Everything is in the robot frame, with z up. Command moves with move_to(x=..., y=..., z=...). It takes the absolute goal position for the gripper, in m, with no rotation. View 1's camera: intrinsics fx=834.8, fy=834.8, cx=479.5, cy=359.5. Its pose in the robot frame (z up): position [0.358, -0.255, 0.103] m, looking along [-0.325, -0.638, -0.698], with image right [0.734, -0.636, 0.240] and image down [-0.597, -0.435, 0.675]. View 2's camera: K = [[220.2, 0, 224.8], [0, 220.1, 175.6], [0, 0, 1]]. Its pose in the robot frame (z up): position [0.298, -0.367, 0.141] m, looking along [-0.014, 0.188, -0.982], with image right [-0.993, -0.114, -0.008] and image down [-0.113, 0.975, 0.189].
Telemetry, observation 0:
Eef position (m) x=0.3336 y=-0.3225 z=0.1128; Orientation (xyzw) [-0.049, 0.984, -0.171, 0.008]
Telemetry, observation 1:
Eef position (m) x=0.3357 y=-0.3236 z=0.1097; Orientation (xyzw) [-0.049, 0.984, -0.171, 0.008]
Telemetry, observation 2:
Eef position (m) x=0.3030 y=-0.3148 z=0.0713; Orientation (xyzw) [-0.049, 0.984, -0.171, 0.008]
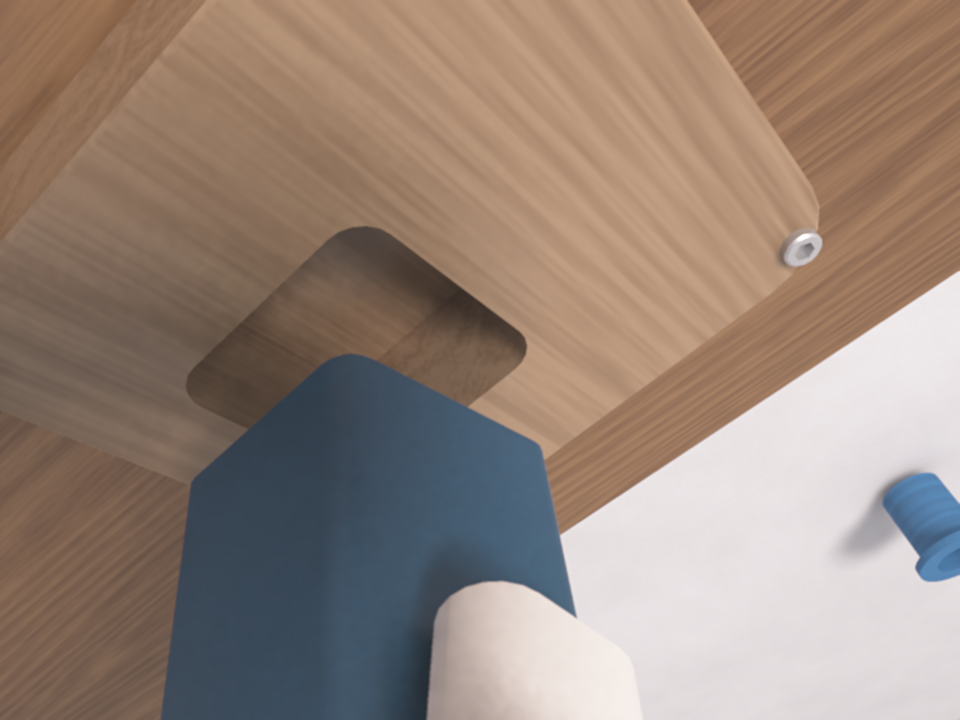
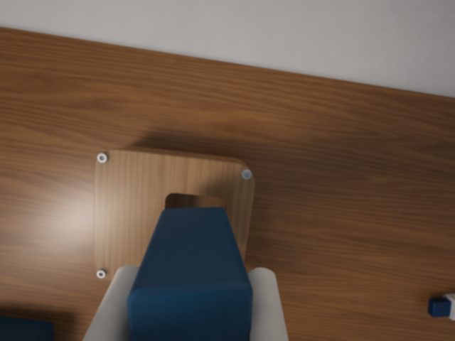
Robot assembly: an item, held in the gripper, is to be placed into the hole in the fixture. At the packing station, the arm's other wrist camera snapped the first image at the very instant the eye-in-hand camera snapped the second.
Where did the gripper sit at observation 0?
x=0.3336 y=-0.3225 z=0.1128
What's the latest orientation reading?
[-0.049, 0.984, -0.171, 0.008]
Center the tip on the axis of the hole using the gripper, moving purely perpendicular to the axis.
move_to(x=0.3052, y=-0.3147, z=0.0713)
